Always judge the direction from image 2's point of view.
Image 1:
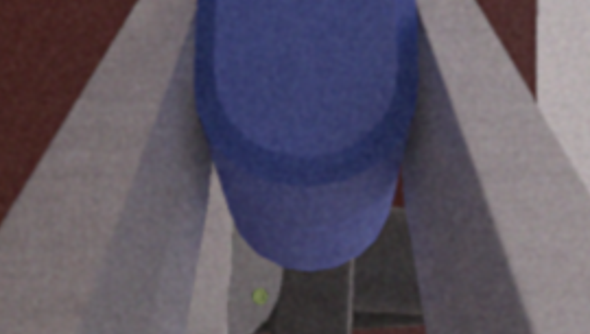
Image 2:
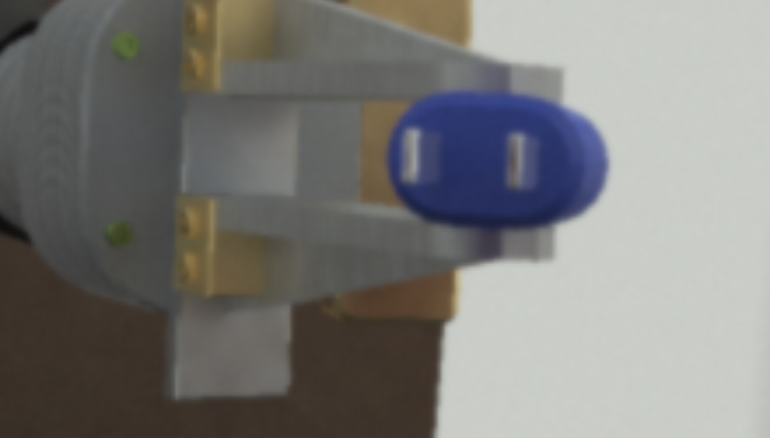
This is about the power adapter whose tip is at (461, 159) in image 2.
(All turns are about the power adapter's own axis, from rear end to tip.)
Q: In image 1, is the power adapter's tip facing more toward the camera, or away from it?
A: away
